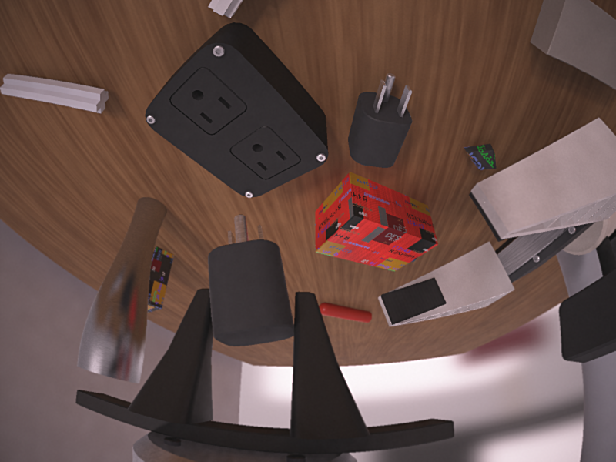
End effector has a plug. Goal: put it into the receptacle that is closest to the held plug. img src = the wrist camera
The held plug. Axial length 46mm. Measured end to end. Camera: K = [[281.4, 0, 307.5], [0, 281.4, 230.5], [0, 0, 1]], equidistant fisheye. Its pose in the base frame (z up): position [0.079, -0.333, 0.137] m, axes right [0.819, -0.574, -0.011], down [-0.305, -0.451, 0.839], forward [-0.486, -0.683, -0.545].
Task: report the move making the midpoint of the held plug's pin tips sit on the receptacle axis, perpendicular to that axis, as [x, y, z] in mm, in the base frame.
[3.1, -3.4, 0.0]

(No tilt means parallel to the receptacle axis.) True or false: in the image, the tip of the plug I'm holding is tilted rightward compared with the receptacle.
False

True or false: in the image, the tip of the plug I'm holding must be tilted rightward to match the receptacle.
True

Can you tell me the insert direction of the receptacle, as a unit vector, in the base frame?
[0.00, 0.00, -1.00]

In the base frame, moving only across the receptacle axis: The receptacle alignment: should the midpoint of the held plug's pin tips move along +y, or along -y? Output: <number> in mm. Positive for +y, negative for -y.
-3.4

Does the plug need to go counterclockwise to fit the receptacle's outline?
Yes

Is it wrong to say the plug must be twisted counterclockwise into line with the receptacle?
No

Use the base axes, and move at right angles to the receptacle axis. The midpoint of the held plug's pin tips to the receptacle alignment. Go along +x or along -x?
+x

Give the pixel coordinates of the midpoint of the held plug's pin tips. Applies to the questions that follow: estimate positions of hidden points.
(243, 225)

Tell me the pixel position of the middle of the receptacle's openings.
(265, 155)

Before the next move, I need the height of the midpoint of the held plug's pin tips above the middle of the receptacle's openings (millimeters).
43.4 mm

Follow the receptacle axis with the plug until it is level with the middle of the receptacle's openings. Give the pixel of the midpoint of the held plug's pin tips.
(256, 153)

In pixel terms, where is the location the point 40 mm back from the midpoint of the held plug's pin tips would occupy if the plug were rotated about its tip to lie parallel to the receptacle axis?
(229, 321)
